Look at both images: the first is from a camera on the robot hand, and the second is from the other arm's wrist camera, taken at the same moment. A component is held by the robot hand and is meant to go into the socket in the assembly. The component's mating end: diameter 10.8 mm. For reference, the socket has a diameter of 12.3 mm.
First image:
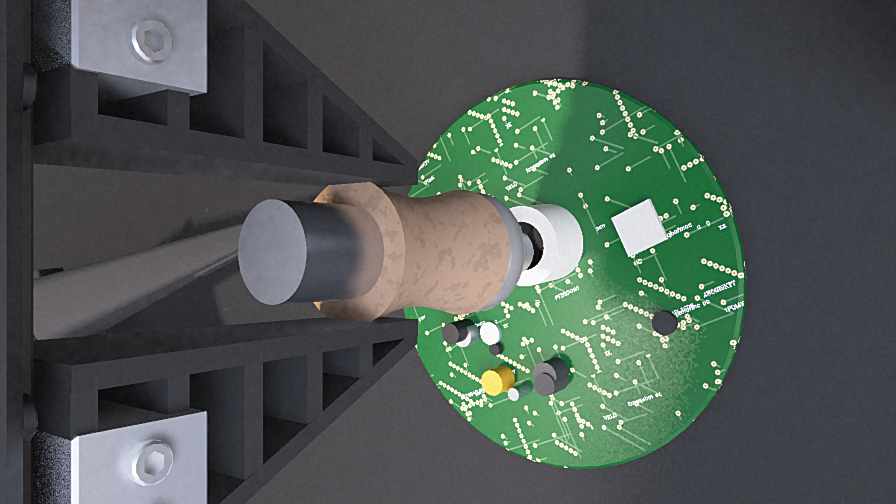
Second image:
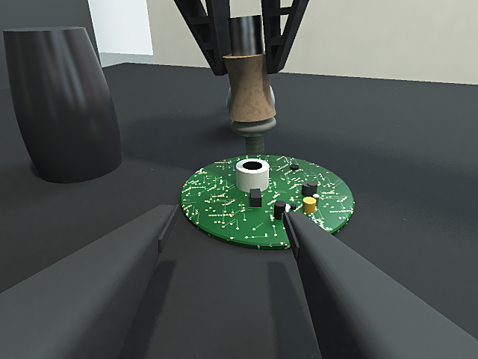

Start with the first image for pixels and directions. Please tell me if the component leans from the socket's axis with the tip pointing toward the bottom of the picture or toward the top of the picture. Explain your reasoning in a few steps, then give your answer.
Tip at [514, 252]
50 mm back along its center line: [369, 252]
If it were straight, that would be at [370, 276]
The difference has a component of 24.5 px toward the top of the picture
At about 5.38 px/mm, that's 24.5 / 5.38 = 4.6 mm
Its tail end leans asin(4.6 / 50) = 5° that way, so its tip points toward the bottom of the picture
So: Down
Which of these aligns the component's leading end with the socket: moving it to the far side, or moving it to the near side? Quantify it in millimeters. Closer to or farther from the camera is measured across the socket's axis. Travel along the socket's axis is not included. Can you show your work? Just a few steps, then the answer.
The first image: tip at [514, 252], socket at [522, 246]
The second image: tip at [255, 151], socket at [252, 165]
Let g be the gap along the axis, d the offset away from the first image's camera, and s the offset downward in the first image
s ≈ 1.1 mm
In the first image it looks 2.0 mm out along the axis: 0.53 g + 0.85 d = 2.0
In the second image it looks 8.2 mm out along the axis: 0.9 g - 0.43 d - 0.08 s = 8.2
Solving: g = 8.0 mm, d = -2.6 mm
So: Far side, 2.6 mm
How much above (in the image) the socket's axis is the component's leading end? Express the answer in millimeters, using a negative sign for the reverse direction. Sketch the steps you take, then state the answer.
Tip at [514, 252], socket at [522, 246]
Gap along the axis ≈ 8.0 mm
Pushed straight in, it lands at [532, 249]
Its miss has a component of 4.5 px toward the bottom of the picture
Scale that way ≈ 4.03 px/mm
Offset = 4.5 / 4.03 = 1.1 mm
So: -1.1
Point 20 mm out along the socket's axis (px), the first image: [476, 253]
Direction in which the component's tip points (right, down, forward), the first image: [0.61, 0.00, 0.79]
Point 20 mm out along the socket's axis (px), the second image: [252, 134]
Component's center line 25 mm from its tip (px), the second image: [252, 110]
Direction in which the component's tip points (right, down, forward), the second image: [0.10, 0.89, 0.45]
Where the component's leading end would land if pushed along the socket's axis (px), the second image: [255, 163]
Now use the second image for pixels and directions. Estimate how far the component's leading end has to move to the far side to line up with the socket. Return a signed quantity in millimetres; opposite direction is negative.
-2.4
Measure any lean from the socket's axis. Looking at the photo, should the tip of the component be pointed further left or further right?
It should be pointed further left.
